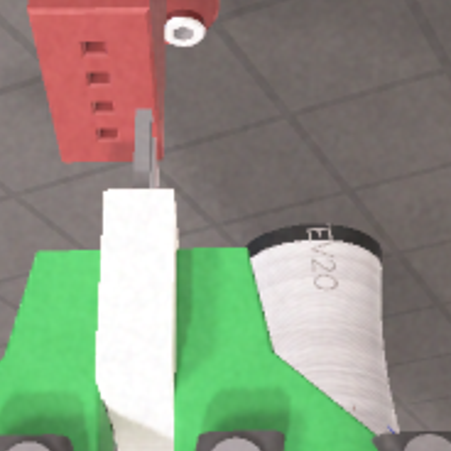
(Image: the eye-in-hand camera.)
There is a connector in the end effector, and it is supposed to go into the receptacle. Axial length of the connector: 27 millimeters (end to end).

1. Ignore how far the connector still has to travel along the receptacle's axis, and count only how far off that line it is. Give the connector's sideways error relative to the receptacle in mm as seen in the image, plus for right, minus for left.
+5 mm
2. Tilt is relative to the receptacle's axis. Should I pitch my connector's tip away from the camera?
Yes.
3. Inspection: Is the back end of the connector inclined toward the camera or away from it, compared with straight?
The back end is inclined 1.7° away from the camera.
